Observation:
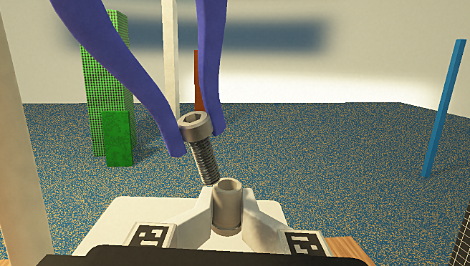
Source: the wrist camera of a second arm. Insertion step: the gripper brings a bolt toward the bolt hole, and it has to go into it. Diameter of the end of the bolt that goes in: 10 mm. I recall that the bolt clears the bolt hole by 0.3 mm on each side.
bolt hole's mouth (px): (227, 184)
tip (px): (211, 179)
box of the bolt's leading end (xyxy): [202, 172, 220, 186]
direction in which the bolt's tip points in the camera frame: [0.22, 0.87, 0.44]
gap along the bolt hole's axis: 5.3 mm
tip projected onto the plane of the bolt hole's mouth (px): (211, 188)
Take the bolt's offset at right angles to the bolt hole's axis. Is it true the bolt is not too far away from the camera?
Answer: Yes
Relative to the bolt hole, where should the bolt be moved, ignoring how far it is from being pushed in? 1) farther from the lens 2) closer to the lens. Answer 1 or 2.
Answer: 1
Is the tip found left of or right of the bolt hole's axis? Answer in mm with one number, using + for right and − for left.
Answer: -8.4
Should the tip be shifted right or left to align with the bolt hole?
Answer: right
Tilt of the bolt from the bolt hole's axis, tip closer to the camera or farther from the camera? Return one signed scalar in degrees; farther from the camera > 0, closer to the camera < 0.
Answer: 11.3
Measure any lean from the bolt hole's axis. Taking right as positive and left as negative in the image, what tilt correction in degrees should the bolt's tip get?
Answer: -13.5°
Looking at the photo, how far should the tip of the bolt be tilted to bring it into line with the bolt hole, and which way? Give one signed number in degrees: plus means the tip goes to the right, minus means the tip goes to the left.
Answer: -13.5°
